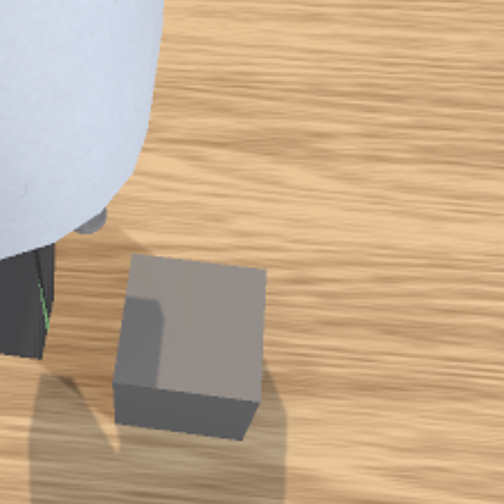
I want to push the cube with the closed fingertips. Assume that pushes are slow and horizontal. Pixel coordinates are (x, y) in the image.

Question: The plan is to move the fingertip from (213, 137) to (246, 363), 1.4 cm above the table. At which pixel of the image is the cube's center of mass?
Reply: (188, 349)

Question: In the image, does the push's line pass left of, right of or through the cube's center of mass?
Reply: Right of it

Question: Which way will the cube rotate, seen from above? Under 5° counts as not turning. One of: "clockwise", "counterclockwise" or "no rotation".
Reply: clockwise
